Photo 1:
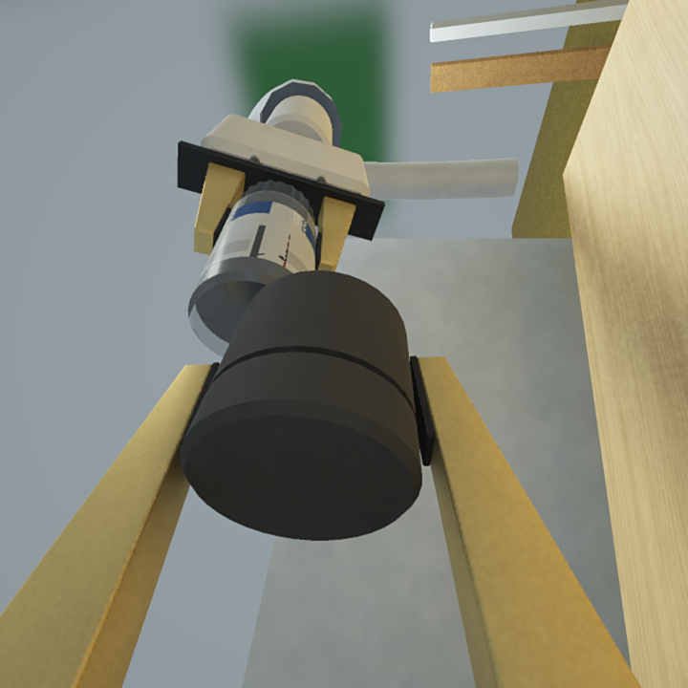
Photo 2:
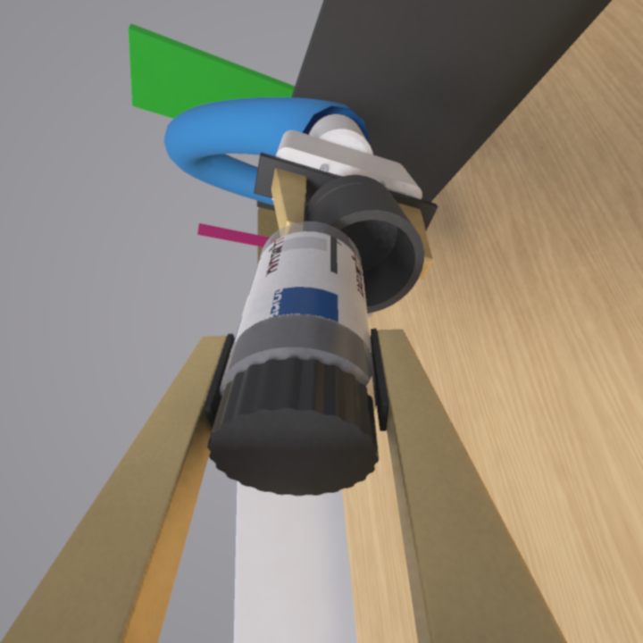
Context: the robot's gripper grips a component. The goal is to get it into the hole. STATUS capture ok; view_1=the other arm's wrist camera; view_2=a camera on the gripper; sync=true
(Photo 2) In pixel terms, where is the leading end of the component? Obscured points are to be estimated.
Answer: (310, 266)

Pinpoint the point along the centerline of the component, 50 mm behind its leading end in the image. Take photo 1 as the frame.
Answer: (269, 247)

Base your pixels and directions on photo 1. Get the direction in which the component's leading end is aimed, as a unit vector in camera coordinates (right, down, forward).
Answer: [0.03, 0.67, -0.74]

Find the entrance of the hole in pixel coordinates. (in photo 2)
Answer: (366, 267)

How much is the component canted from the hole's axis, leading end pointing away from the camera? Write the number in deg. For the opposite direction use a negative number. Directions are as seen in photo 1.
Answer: 1

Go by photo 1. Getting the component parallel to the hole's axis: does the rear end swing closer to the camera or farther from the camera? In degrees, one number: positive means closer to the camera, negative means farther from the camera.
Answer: -1

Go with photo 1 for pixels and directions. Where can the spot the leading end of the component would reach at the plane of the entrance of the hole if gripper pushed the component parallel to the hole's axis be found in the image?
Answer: (244, 341)

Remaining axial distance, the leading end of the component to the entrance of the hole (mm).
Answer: 6.9 mm

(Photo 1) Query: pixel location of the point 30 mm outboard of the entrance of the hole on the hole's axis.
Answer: (333, 289)

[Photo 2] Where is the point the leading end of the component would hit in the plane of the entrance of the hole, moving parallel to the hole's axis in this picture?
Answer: (309, 257)

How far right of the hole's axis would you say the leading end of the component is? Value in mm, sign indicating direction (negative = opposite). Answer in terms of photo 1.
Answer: -21.6

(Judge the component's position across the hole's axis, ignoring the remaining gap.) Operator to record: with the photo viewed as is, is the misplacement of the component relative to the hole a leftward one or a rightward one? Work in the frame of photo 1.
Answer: Leftward

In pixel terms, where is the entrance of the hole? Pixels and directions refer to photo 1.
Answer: (323, 344)

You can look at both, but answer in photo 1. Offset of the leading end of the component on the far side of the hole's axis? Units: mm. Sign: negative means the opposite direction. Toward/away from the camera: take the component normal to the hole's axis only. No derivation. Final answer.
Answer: 7.4

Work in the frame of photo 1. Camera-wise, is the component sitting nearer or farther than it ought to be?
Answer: farther

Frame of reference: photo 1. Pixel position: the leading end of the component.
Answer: (250, 327)

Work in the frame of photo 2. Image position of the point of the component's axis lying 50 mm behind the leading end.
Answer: (301, 368)

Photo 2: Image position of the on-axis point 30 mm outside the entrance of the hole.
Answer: (382, 313)
